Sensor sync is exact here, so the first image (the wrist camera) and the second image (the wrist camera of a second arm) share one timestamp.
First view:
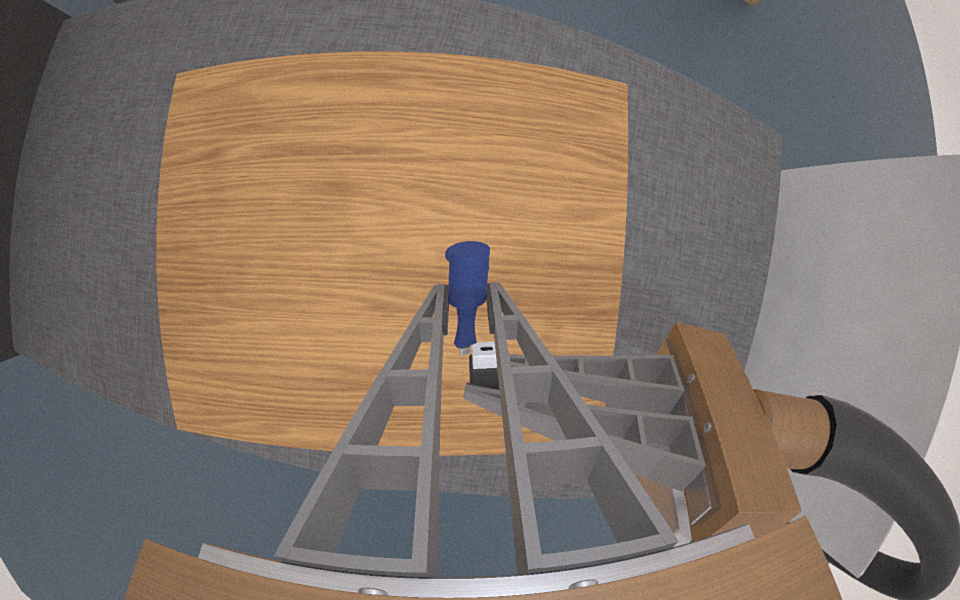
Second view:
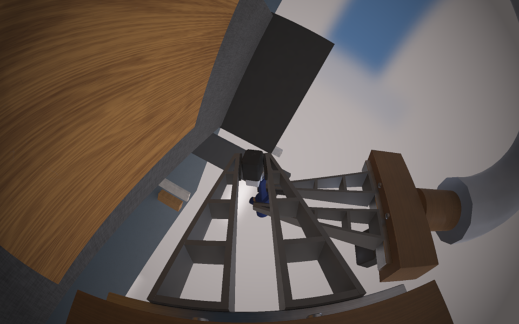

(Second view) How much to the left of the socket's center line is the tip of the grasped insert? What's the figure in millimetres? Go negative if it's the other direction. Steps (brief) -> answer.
Leading end at [261, 173], socket at [254, 180]
Gap along the axis ≈ 1.1 mm
Pushed straight in, it lands at [261, 172]
Its miss has a component of 7.8 px to the right
Scale that way ≈ 1.31 px/mm
Offset = 7.8 / 1.31 = 6.0 mm
Final answer: -6.0
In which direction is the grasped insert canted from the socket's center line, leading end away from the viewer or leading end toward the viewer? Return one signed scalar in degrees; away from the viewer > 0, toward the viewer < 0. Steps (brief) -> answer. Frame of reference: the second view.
Leading end at [261, 173]
30 mm back along its center line: [262, 198]
If it were straight, that would be at [262, 196]
The difference has a component of 1.8 px toward the viewer
At about 0.89 px/mm, that's 1.8 / 0.89 = 2.0 mm
Its tail end leans asin(2.0 / 30) = 4° that way, so its leading end points away from the viewer
Final answer: 4
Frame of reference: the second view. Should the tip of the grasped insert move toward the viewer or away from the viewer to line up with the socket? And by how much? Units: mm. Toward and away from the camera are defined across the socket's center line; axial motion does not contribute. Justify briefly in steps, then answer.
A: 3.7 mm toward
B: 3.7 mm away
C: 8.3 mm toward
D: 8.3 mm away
The second view: leading end at [261, 173], socket at [254, 180]
The first view: leading end at [464, 353], socket at [486, 348]
Let g be the gap along the axis, d the offset away from the second view's camera, and s the offset to the right in the second view
s ≈ 5.9 mm
In the second view it looks -5.2 mm out along the axis: 0.68 g - 0.73 d + 0.02 s = -5.2
In the first view it looks -9.2 mm across the axis (right is positive): -0.99 d - 0.17 s = -9.2
Solving: g = 1.1 mm, d = 8.3 mm
Final answer: C
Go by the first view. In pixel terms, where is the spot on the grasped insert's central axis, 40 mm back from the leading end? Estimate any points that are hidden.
[468, 270]
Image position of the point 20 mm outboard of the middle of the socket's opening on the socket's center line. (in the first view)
[486, 310]
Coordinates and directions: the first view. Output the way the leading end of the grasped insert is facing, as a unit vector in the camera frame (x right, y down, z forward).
[-0.06, 0.82, 0.57]
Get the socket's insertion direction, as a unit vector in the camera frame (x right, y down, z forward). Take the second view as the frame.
[-0.03, -0.74, -0.67]
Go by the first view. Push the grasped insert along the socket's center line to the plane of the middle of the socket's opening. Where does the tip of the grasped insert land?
[464, 355]
